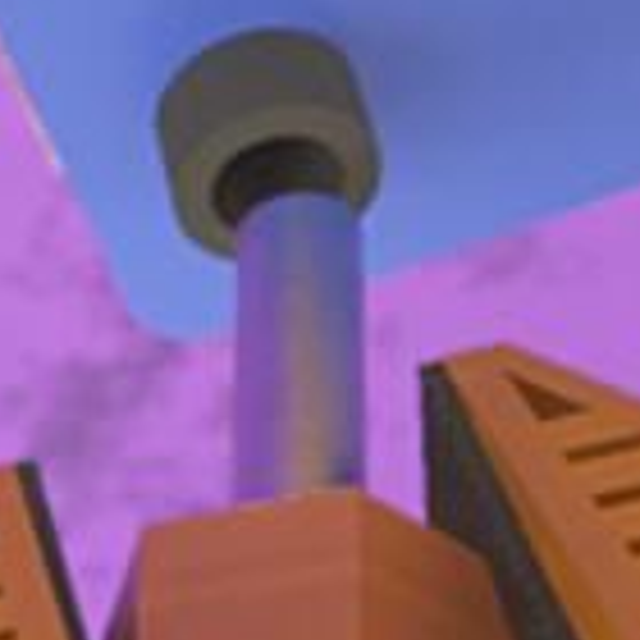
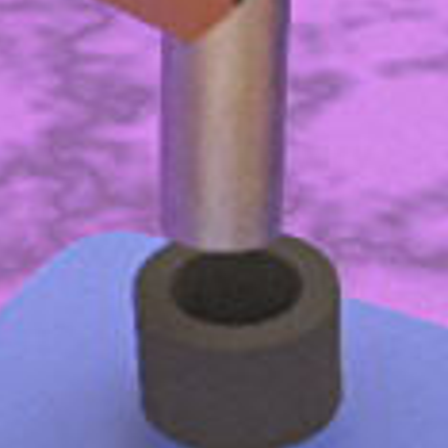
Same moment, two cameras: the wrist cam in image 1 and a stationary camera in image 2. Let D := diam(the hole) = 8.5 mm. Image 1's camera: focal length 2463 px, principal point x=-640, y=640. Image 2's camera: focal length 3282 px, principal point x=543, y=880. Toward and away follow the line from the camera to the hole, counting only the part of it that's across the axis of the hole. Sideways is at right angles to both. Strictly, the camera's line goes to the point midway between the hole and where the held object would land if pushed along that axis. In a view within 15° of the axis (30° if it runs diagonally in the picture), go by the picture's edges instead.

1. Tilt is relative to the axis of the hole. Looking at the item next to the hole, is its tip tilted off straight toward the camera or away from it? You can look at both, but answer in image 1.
Its tip is tilted off toward the camera.

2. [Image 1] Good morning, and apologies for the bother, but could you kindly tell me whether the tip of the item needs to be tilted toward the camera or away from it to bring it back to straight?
Away

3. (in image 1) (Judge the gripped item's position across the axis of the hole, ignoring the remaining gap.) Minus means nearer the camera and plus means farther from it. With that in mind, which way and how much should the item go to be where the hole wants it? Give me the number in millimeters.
-0.6 mm

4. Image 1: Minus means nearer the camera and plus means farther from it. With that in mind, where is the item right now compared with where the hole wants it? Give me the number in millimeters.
+0.6 mm

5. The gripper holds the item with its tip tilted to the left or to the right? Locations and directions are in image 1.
The tip is tilted to the right.

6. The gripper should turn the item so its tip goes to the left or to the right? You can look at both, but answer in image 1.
So the tip goes to the left.
